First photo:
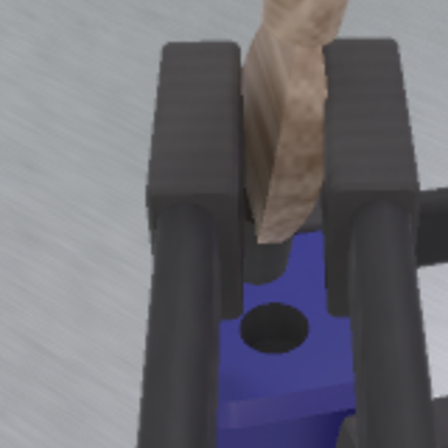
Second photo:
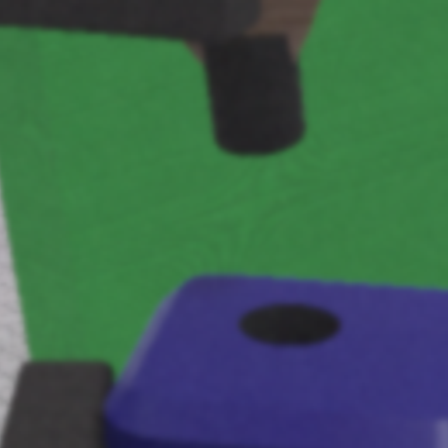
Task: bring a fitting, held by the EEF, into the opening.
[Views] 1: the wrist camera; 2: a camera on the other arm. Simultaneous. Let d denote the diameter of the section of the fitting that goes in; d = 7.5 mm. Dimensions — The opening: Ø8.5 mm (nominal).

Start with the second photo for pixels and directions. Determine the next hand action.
Tilt the fitting's back end 6° to the right and 7° further from the camera, pivoting on its tip. Shift the fitting 2.5 mm to the right and 3.0 mm nearer to the camera. Then push it straight in.
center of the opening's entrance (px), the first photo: [274, 328]
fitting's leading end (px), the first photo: [254, 260]
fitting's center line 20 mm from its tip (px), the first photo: [280, 128]
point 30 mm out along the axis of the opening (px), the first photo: [269, 136]
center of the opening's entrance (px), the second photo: [289, 324]
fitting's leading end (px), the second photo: [260, 137]
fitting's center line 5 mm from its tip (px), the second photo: [253, 80]
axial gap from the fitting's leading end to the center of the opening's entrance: 15.0 mm
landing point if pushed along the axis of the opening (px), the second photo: [259, 308]
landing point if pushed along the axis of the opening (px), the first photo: [257, 349]

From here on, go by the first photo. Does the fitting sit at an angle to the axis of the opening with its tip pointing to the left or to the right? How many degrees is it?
9° left
